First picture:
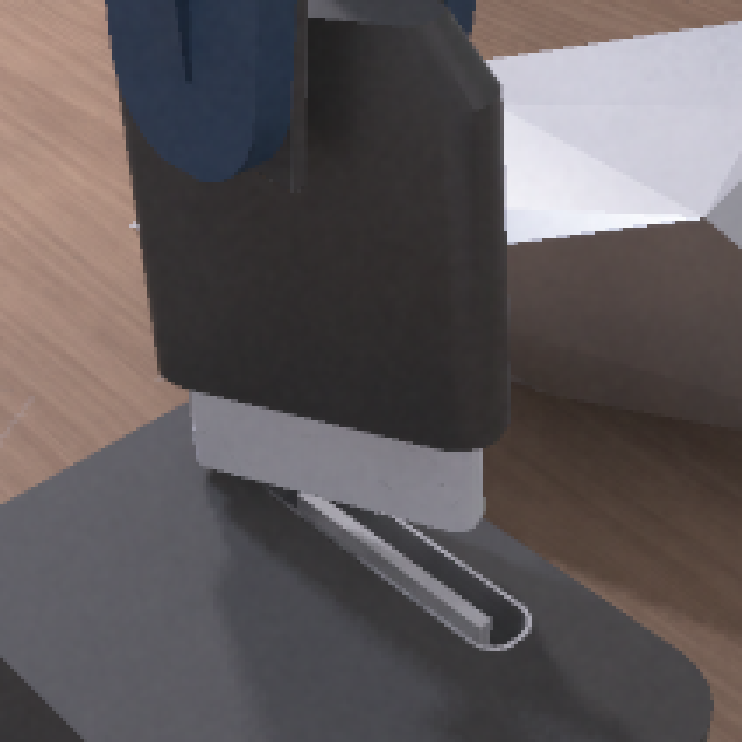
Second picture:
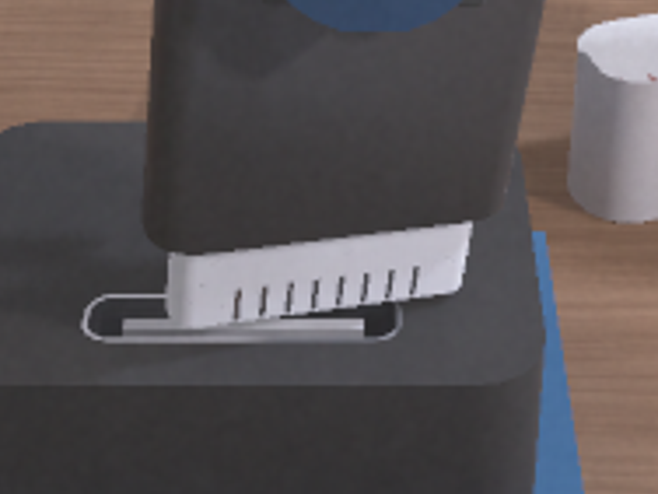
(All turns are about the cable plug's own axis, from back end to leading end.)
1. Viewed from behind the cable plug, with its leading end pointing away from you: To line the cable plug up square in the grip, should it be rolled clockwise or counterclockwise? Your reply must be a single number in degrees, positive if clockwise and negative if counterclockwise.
19
